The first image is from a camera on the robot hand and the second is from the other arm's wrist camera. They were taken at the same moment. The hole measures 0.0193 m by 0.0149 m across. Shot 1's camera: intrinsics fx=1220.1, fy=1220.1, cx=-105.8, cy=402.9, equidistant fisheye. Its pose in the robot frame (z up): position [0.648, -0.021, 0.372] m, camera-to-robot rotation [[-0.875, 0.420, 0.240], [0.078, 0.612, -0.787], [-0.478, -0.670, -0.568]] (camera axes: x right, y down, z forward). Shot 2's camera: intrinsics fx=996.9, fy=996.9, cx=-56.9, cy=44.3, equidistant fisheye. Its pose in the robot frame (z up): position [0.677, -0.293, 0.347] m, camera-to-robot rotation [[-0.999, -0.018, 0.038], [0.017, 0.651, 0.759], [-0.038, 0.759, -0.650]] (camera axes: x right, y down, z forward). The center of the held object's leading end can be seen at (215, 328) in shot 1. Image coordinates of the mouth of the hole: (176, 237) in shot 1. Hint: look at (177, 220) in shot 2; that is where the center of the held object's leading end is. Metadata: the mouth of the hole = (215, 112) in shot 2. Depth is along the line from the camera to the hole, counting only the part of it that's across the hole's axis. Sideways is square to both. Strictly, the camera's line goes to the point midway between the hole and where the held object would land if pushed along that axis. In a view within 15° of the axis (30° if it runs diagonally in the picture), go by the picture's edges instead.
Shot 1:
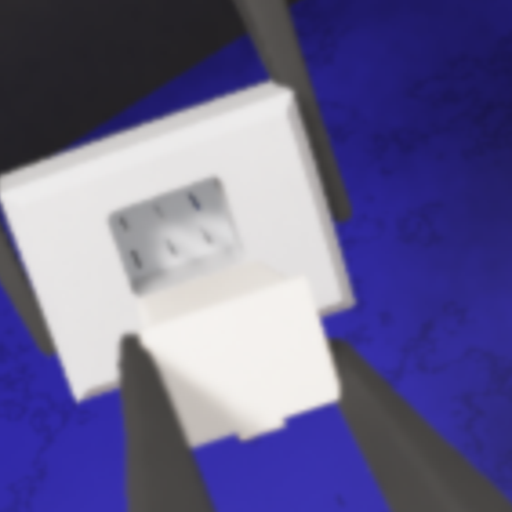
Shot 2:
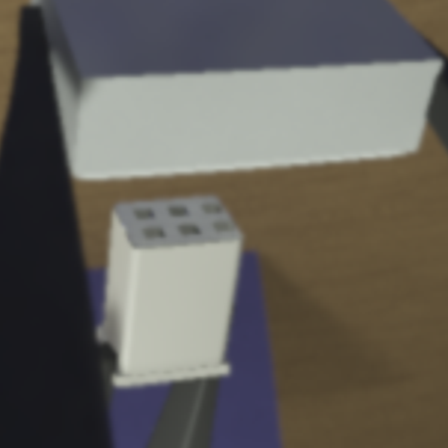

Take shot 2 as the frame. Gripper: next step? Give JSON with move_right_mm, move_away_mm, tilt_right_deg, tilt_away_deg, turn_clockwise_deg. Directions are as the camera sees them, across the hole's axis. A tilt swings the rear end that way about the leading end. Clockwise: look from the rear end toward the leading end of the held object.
{"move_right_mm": 3.0, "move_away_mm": -6.3, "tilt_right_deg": -3, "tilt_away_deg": 9, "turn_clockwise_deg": -1}
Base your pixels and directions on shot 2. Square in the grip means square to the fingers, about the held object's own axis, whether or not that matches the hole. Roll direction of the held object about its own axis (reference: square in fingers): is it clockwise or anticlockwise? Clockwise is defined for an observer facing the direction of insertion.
anticlockwise
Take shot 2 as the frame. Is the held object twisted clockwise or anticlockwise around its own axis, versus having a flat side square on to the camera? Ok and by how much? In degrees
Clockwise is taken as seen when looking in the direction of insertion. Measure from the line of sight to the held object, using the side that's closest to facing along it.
19.8° clockwise
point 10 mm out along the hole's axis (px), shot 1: (186, 252)
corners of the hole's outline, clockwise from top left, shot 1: (103, 213), (219, 173), (247, 260), (134, 300)
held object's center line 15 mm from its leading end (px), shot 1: (228, 346)
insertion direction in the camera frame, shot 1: [0.08, -0.36, 0.93]
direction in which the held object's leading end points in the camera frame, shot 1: [0.14, -0.21, 0.97]
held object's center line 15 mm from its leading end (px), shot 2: (168, 295)
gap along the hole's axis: 26.2 mm
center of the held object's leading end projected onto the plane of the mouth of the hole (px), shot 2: (199, 86)
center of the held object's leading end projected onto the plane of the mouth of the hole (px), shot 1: (187, 278)
